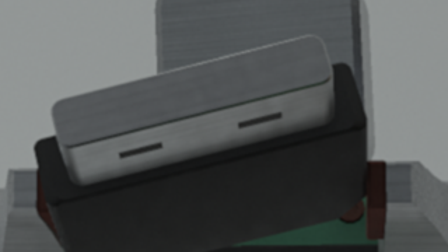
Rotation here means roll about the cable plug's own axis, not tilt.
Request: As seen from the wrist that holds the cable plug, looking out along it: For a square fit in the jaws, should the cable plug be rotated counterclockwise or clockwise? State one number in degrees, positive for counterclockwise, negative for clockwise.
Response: 15
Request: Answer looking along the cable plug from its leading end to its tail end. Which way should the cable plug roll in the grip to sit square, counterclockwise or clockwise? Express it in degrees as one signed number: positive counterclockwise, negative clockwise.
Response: -15
